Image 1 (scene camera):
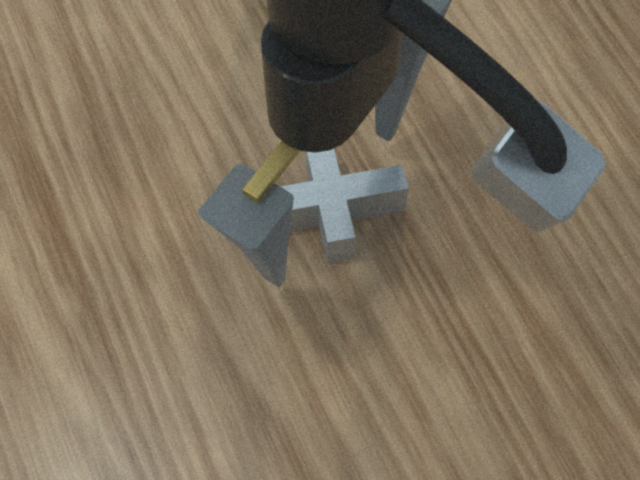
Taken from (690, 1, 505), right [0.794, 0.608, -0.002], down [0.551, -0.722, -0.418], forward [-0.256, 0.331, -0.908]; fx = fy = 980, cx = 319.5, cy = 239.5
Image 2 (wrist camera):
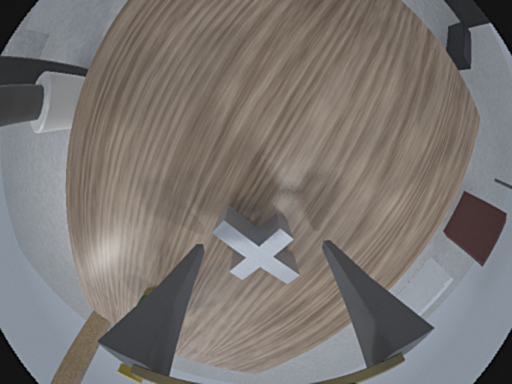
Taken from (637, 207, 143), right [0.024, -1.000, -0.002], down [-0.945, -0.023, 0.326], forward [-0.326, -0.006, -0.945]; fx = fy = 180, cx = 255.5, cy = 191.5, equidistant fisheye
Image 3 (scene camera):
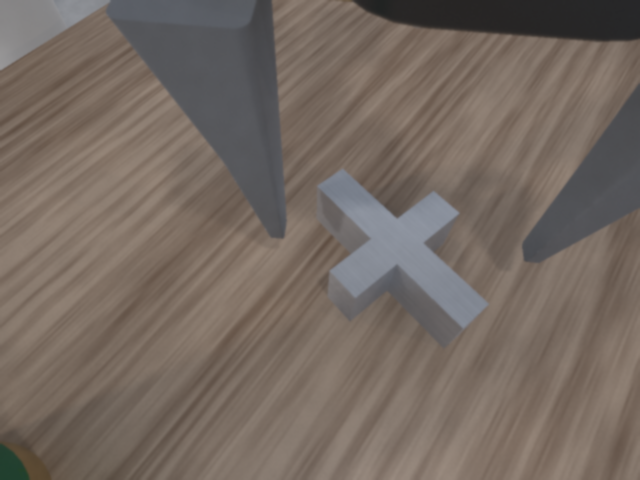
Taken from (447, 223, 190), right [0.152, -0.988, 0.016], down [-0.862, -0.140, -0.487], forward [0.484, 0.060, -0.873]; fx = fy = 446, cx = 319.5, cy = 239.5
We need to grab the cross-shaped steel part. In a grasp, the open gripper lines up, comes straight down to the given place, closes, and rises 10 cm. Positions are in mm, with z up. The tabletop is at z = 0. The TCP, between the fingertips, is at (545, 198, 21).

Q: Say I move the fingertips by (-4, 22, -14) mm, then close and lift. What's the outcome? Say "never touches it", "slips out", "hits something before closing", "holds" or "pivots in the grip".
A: holds

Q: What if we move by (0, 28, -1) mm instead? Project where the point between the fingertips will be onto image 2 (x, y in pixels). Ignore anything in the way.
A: (230, 246)
